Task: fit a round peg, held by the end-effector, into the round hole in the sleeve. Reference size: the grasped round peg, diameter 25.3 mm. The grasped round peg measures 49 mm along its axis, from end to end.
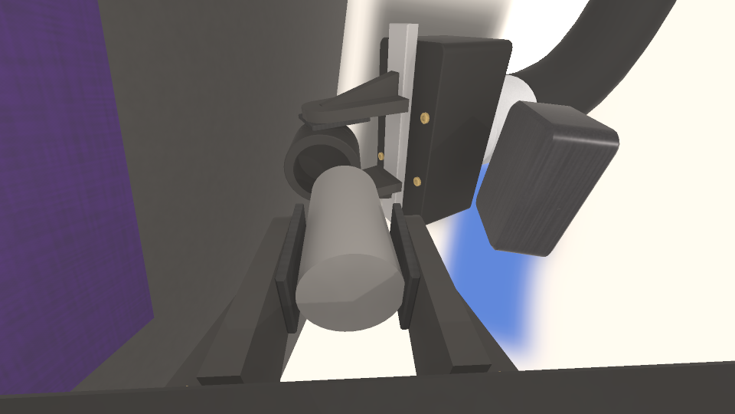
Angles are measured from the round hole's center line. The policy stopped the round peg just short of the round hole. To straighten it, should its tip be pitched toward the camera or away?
Its tip should be pitched toward the camera.
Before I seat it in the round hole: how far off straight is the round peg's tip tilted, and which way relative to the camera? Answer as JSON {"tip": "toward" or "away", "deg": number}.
{"tip": "away", "deg": 5}
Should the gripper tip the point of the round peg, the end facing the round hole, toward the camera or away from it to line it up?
Toward the camera
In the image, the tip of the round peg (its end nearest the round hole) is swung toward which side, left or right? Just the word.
left
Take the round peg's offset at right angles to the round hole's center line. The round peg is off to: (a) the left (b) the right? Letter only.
b
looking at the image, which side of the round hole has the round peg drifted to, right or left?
right
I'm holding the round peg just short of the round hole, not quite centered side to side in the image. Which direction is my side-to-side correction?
Leftward.
